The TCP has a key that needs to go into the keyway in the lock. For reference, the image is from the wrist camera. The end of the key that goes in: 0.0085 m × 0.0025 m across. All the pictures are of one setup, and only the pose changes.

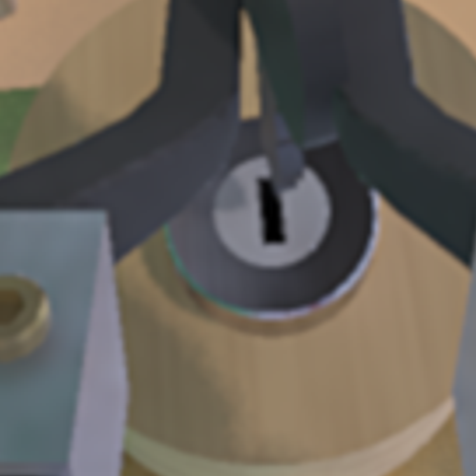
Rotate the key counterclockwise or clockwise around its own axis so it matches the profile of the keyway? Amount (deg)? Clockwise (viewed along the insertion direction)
clockwise, 12.2 degrees

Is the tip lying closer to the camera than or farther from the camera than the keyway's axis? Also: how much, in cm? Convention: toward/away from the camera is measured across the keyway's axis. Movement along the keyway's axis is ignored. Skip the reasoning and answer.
closer, 0.07 cm
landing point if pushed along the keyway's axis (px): (283, 215)

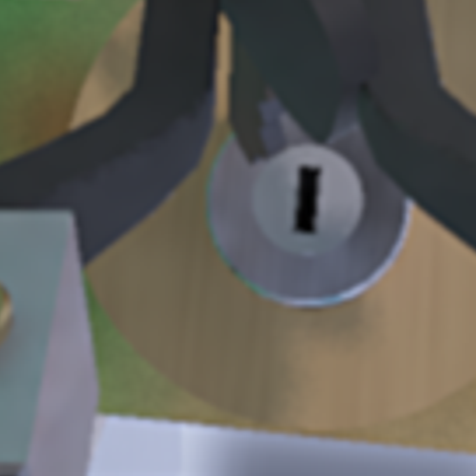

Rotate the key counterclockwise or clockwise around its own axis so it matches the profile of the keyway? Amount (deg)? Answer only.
clockwise, 37.1 degrees

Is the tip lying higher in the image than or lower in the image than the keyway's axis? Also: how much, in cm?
higher, 0.31 cm
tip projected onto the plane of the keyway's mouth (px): (265, 176)
